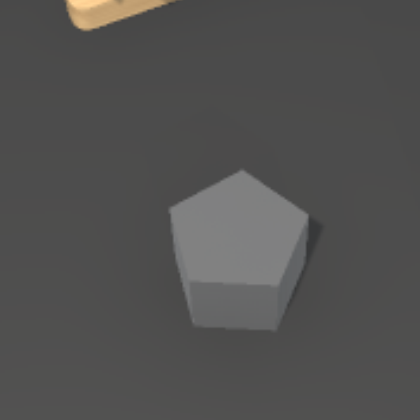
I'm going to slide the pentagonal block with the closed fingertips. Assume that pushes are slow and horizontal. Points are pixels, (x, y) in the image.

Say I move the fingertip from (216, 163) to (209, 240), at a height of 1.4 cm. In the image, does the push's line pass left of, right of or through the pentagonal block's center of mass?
Left of it

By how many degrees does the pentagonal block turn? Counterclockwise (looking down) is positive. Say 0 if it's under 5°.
24
